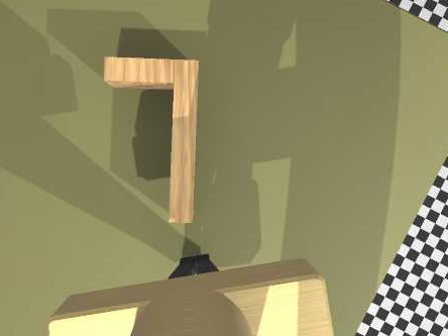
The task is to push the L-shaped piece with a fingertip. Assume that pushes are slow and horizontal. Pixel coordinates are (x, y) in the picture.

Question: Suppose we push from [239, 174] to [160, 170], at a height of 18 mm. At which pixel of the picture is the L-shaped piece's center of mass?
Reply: [171, 121]

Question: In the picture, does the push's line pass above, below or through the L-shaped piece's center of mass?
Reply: Below it

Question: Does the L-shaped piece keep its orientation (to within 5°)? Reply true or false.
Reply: false
